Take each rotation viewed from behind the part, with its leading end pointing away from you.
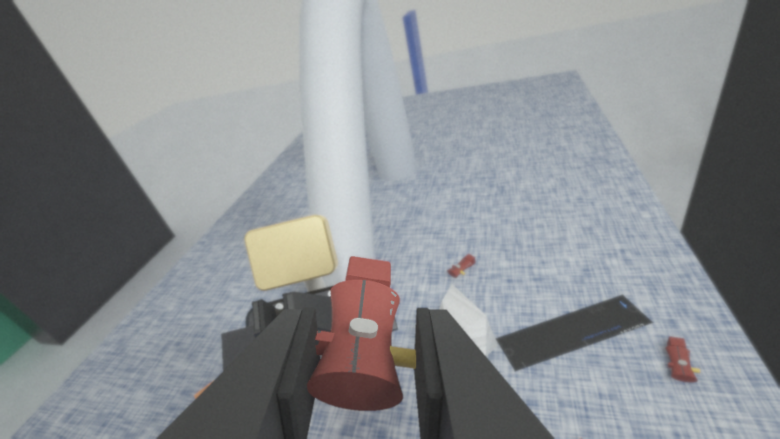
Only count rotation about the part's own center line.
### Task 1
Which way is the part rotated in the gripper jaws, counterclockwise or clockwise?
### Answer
clockwise
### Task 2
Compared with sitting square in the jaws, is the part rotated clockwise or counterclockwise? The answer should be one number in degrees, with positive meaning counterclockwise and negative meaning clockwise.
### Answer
-10
